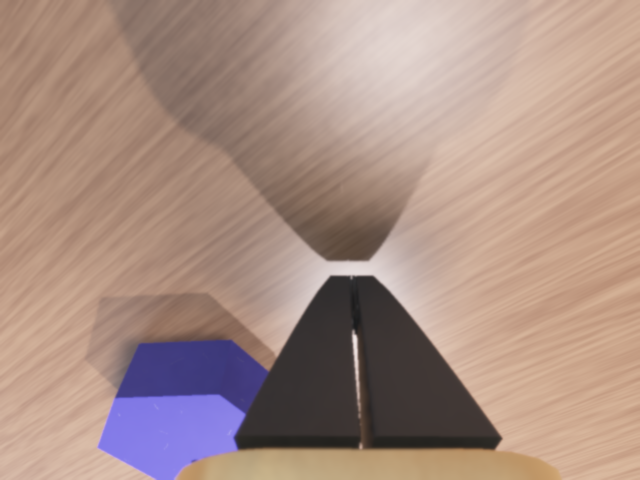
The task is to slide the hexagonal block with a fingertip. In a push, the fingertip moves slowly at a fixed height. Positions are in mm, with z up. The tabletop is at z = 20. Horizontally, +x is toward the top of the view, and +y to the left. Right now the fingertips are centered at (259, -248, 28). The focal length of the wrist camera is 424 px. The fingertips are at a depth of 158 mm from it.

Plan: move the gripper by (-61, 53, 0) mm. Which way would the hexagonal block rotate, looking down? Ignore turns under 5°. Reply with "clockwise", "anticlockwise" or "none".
none
